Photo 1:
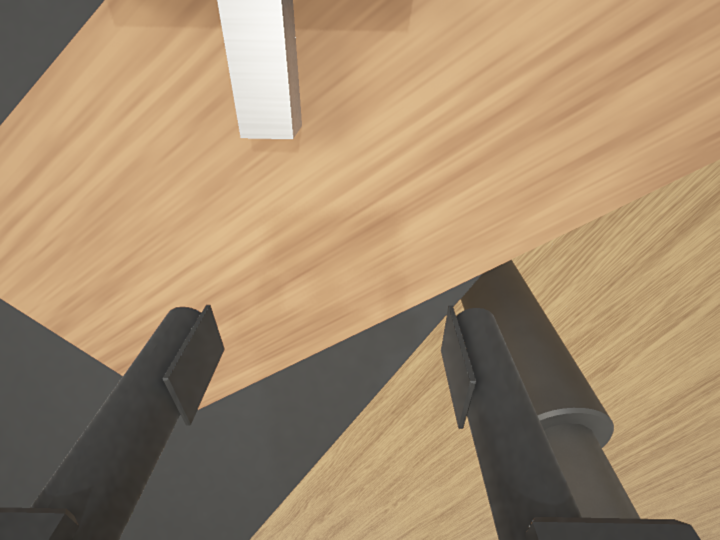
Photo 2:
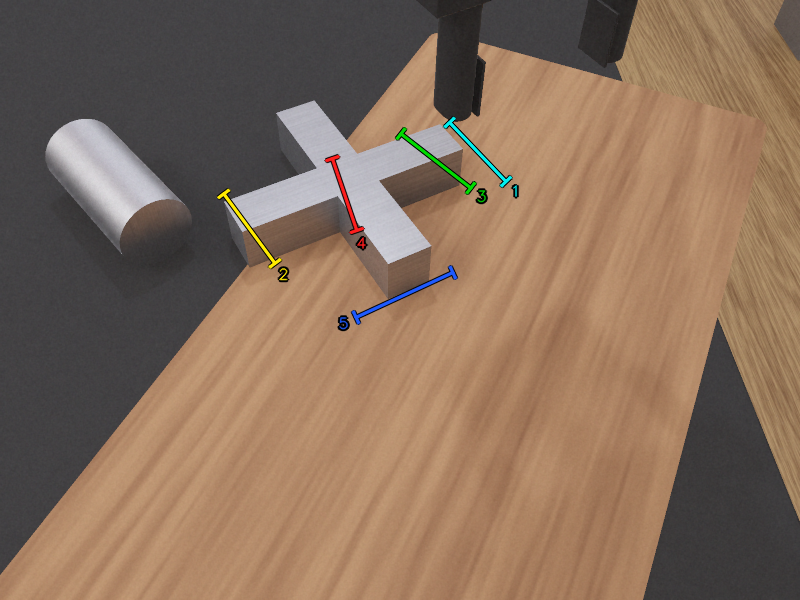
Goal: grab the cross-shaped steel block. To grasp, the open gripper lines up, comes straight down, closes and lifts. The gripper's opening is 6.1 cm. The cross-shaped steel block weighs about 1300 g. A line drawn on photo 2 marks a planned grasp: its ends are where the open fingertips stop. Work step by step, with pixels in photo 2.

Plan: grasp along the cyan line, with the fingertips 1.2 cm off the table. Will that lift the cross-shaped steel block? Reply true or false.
Open fingertips: (449, 122) and (506, 181)
Way in: clear.
Between the pads: nothing. They close 0.9 cm to the side of it.
Answer: false
